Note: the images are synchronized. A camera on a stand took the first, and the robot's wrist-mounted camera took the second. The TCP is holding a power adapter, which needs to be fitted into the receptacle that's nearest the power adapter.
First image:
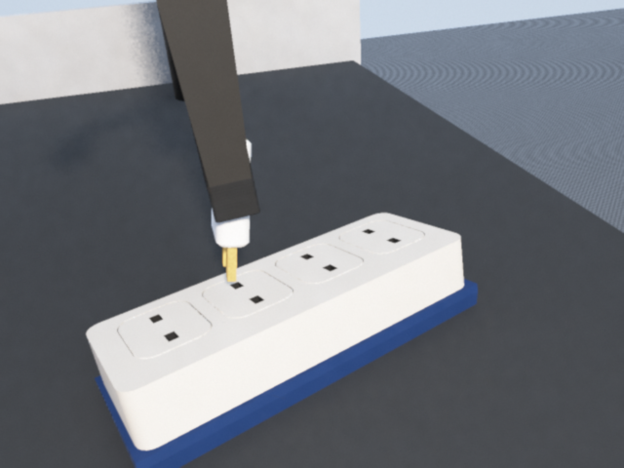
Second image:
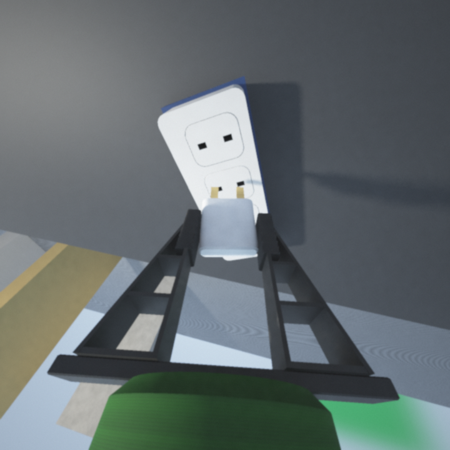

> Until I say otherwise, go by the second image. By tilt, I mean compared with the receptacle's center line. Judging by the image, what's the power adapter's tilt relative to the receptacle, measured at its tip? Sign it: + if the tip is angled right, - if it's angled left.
-4°

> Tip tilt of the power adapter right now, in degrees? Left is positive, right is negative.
+4°

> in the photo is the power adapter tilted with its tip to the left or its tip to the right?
left

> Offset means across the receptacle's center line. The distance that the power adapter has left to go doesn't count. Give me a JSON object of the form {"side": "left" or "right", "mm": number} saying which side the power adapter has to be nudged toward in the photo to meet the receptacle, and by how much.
{"side": "right", "mm": 1.9}

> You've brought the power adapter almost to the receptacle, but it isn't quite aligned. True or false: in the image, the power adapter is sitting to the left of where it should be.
True

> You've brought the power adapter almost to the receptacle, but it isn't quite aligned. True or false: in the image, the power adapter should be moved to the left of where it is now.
False

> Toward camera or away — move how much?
5.8 mm away from the camera.

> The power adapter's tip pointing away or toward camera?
toward

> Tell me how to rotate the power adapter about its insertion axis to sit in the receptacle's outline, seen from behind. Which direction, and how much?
Counterclockwise, 19 degrees

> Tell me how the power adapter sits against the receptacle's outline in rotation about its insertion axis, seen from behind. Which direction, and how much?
Clockwise, 19 degrees
